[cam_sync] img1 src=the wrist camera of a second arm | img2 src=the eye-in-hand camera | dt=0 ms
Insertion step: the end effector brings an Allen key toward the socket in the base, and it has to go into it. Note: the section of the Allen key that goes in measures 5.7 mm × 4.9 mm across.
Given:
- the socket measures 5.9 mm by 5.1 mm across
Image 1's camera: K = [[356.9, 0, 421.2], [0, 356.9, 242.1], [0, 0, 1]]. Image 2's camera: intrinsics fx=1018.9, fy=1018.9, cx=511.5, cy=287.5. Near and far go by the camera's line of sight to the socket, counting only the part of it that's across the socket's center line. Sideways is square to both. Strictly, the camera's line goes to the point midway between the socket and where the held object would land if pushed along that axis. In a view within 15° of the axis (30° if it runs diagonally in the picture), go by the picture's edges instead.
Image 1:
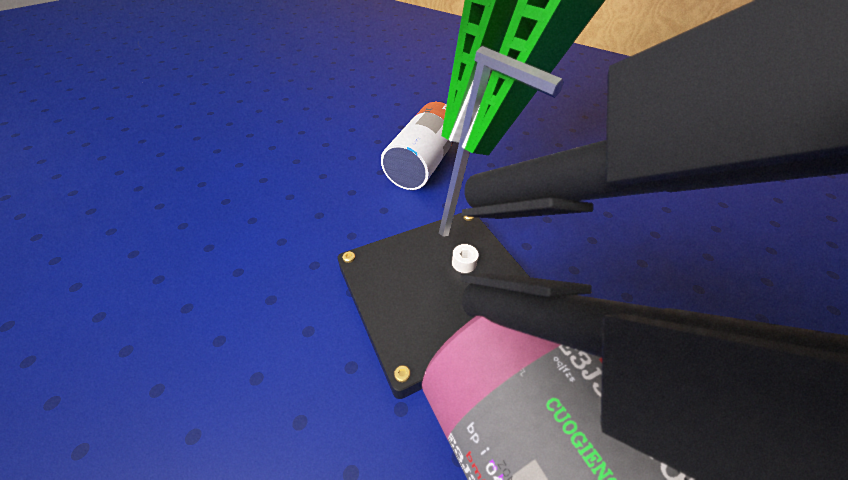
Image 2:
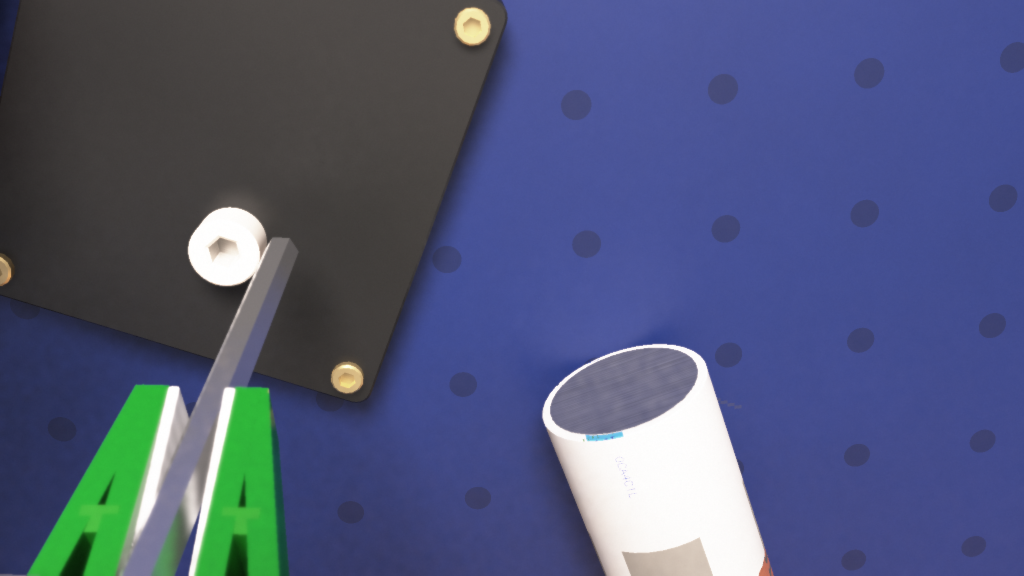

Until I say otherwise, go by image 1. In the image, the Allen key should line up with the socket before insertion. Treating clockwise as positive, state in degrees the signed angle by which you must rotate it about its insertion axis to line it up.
+18°
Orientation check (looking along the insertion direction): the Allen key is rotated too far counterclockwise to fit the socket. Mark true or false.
True
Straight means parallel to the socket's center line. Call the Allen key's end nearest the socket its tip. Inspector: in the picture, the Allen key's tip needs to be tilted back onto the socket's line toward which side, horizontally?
Right
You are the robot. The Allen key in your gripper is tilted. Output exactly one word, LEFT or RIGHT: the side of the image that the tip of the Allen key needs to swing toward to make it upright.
RIGHT
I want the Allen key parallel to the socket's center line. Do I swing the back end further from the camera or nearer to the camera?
nearer
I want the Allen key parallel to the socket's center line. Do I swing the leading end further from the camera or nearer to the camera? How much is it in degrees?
further, 5°
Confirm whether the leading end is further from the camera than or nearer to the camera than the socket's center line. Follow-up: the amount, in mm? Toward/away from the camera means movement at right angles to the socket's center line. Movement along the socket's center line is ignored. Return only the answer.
further, 3.9 mm
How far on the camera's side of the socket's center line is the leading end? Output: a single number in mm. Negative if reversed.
-3.9
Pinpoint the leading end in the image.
[444, 233]
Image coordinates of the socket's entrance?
[465, 253]
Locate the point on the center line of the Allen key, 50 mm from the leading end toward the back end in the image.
[466, 139]
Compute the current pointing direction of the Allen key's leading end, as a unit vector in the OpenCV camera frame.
[-0.13, 0.72, 0.68]
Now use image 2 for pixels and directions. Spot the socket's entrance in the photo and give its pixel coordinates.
[223, 254]
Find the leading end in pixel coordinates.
[282, 249]
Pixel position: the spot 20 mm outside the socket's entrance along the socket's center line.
[197, 296]
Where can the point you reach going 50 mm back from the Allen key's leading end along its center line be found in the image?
[207, 429]
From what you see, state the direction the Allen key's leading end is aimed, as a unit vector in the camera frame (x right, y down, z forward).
[-0.01, -0.49, 0.87]
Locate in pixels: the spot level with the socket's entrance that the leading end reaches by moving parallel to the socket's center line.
[289, 234]
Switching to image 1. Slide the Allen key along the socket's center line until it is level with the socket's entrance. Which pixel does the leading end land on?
[443, 244]
